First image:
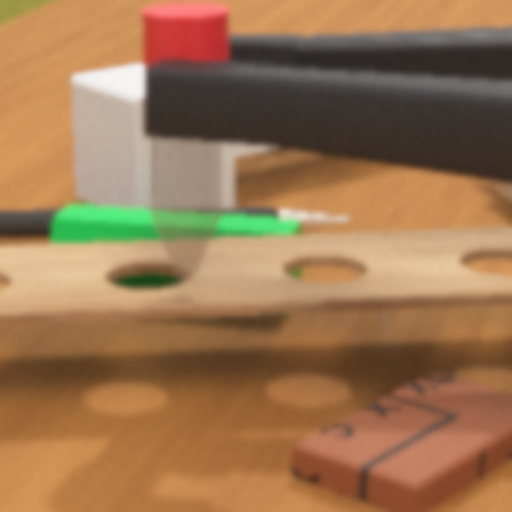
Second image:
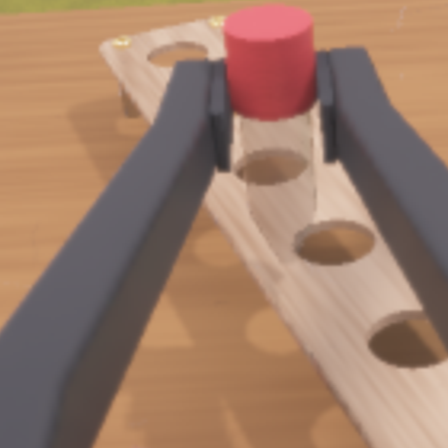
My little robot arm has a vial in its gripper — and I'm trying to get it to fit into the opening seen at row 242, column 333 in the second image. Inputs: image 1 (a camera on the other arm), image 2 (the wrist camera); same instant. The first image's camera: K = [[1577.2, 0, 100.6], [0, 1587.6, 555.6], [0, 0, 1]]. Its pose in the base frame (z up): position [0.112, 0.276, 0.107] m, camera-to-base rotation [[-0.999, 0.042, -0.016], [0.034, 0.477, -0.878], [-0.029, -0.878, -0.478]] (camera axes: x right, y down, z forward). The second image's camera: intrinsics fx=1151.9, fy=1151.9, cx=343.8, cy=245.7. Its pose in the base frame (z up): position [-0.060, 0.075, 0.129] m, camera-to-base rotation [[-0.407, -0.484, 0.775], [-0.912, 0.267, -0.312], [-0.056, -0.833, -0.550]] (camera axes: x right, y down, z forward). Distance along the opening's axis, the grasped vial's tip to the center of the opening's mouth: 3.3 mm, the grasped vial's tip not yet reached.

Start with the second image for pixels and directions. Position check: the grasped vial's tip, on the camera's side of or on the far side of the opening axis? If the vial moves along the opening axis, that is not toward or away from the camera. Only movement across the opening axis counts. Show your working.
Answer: The second image: tip at [287, 259], opening at [333, 242]
The first image: tip at [186, 276], opening at [147, 275]
Let g be the gap along the axis, d the offset away from the second image's camera, and s the offset to the right in the second image
s ≈ -8.2 mm
In the second image it looks -2.4 mm out along the axis: 0.84 g + 0.55 d + 0.01 s = -2.4
In the first image it looks 6.5 mm across the axis (right is positive): -0.96 d + 0.29 s = 6.5
Solving: g = 3.3 mm, d = -9.2 mm
Answer: Camera's side
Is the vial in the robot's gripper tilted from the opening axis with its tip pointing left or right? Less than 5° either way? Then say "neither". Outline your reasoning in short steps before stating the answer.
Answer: Tip at [287, 259]
30 mm back along its center line: [273, 97]
If it were straight, that would be at [270, 97]
The difference has a component of 2.8 px right
At about 6.54 px/mm, that's 2.8 / 6.54 = 0.4 mm
Its top leans asin(0.4 / 30) = 1° that way, so its tip points left
Answer: neither
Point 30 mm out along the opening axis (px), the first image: [144, 99]
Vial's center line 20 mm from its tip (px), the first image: [185, 155]
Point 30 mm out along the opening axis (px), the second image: [322, 86]
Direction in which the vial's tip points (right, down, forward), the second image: [0.04, 0.84, 0.55]
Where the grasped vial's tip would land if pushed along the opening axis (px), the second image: [288, 276]
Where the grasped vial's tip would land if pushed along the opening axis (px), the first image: [186, 295]
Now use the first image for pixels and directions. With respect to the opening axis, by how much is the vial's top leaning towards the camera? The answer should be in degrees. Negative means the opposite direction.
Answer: -1
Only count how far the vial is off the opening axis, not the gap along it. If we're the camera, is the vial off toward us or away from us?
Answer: toward us
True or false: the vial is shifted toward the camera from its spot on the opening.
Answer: True
